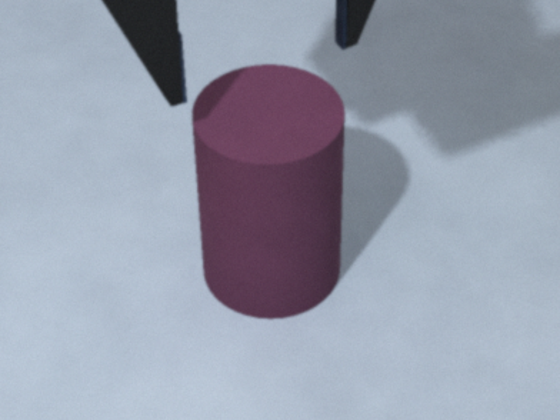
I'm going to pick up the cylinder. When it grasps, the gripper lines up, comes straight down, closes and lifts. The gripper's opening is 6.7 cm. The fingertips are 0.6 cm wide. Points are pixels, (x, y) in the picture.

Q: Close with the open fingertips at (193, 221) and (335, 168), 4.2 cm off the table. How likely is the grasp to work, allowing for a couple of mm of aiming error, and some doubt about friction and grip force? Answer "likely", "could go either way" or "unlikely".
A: likely
